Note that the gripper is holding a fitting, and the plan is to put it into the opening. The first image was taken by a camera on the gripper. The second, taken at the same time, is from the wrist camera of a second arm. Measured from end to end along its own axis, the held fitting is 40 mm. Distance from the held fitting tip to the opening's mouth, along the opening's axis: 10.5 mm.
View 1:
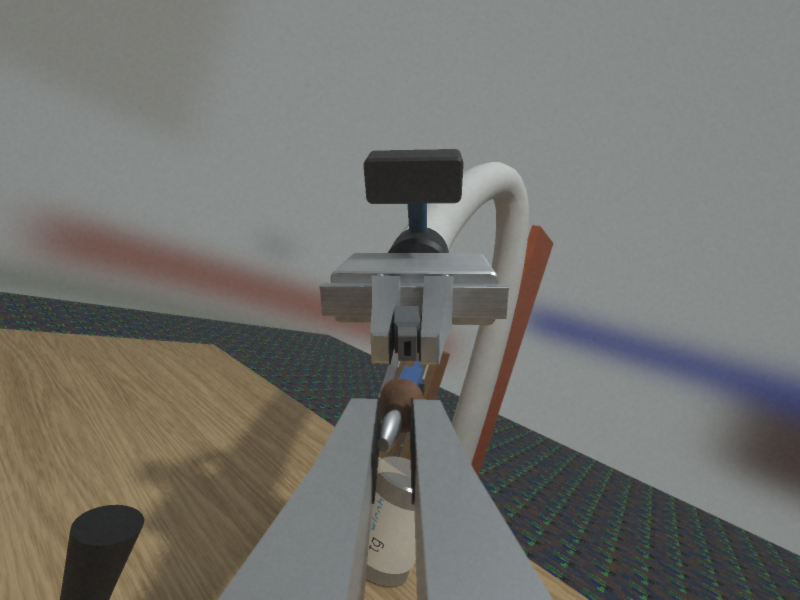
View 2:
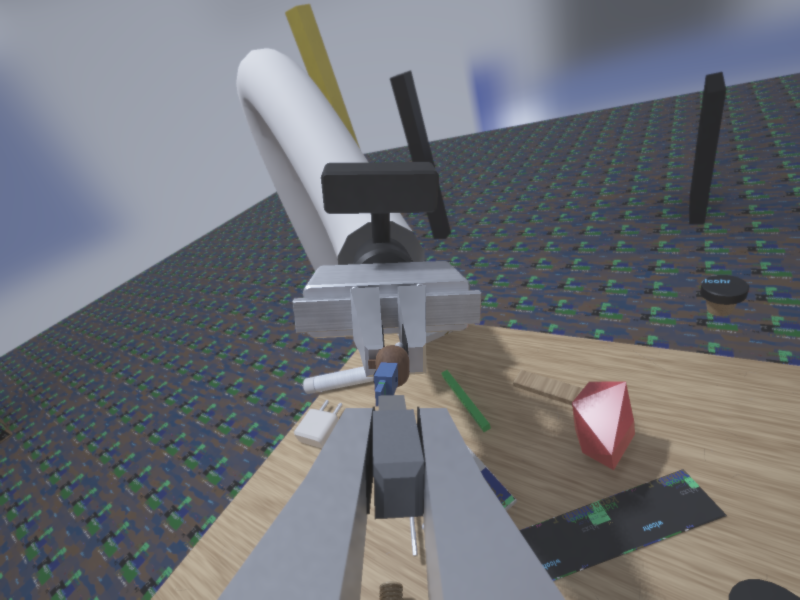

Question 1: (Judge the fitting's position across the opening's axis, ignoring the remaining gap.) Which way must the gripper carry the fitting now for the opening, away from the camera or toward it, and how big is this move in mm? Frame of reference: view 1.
Toward the camera, 2.4 mm.

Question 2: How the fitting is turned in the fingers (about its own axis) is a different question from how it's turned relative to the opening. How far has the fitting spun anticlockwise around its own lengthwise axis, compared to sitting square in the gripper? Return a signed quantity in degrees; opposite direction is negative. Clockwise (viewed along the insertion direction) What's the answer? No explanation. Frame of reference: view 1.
0

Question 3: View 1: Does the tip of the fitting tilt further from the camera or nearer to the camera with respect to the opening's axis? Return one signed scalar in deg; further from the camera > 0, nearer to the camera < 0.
1

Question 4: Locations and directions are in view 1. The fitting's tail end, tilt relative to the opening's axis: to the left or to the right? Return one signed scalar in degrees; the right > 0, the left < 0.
-14
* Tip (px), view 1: [418, 368]
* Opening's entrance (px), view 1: [407, 348]
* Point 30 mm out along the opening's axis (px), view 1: [408, 393]
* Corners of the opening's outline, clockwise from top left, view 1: [404, 341], [410, 341], [411, 356], [404, 356]
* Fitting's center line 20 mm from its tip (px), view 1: [403, 400]
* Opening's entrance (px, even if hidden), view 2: [391, 411]
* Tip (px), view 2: [378, 399]
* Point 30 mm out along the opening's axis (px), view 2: [386, 364]
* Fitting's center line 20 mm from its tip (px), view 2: [391, 369]
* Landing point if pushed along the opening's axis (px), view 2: [378, 419]
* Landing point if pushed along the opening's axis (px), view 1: [417, 354]
